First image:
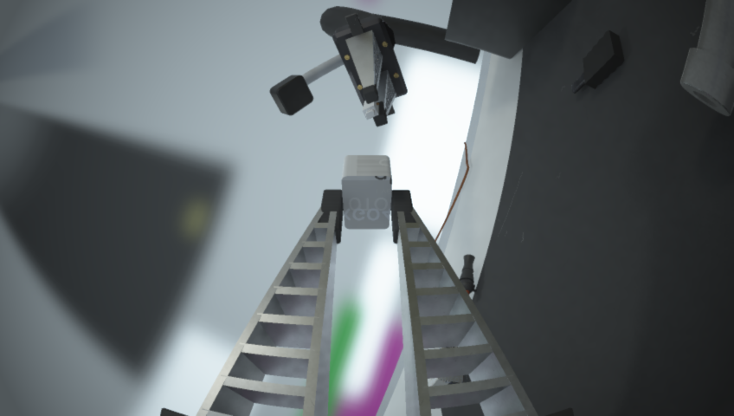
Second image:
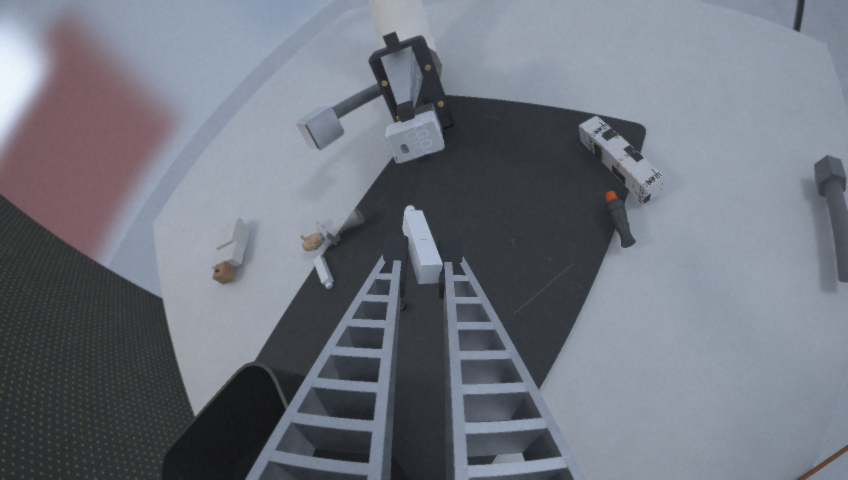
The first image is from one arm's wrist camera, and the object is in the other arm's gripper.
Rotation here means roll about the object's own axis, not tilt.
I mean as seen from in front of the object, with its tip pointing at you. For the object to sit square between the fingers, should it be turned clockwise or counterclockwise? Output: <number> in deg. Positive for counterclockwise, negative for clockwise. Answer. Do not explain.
-7
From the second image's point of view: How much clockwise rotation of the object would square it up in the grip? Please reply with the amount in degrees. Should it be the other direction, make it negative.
-7
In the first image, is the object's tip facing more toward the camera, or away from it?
toward
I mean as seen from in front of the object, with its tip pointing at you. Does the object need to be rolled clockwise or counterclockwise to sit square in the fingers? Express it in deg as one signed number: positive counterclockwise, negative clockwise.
-7
